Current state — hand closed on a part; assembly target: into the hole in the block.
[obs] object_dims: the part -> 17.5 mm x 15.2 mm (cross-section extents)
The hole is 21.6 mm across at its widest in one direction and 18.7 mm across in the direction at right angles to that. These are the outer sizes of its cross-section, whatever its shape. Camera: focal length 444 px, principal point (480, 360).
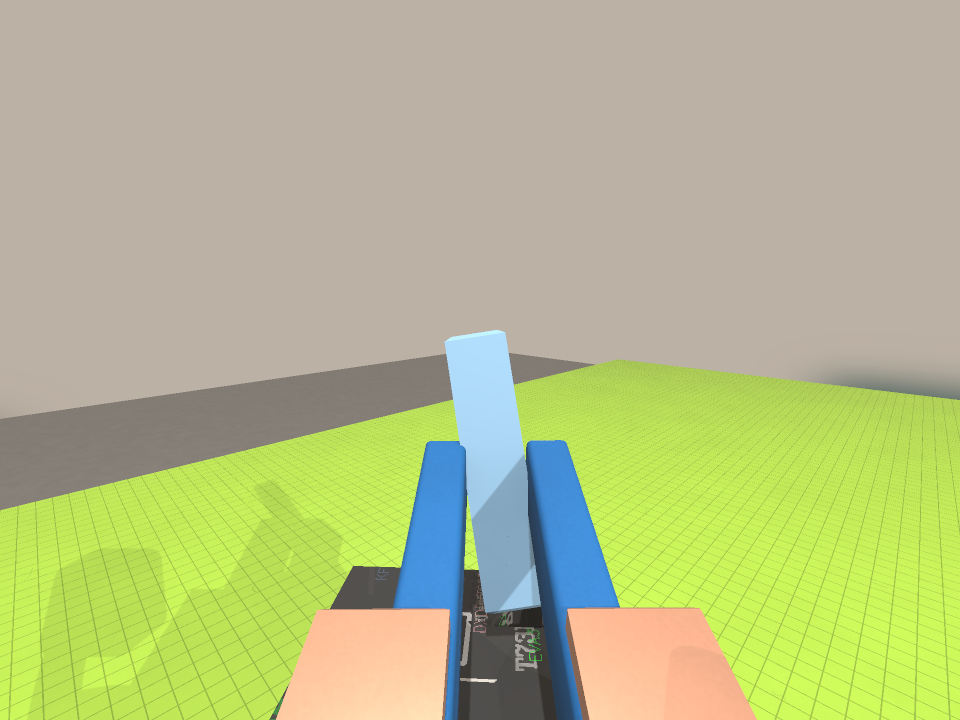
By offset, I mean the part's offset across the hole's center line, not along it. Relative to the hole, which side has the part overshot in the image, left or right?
Left

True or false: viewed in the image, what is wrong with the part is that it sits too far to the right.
False

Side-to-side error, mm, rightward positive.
-3.6 mm

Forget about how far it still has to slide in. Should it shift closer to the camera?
No

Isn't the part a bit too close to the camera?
Yes

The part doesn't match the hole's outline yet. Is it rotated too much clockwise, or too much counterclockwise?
It's rotated too much counterclockwise.

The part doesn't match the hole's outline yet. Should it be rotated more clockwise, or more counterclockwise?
It should be rotated more clockwise.

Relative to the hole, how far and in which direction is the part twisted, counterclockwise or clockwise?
It's twisted 3° counterclockwise.

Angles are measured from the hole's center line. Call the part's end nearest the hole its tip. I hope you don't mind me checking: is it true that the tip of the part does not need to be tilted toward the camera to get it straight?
Yes

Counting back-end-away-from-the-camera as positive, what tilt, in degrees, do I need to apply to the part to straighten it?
-11 degrees

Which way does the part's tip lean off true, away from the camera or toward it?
Toward

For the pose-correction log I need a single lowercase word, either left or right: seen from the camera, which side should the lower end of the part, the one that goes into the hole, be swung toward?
left
